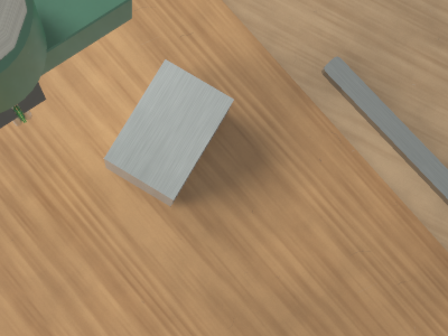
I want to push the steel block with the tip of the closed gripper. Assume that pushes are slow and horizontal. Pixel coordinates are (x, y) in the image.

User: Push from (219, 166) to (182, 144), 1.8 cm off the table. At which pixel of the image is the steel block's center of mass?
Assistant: (168, 134)

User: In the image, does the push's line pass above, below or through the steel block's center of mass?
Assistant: Through it

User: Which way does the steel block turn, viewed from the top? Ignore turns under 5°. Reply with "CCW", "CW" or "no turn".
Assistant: no turn
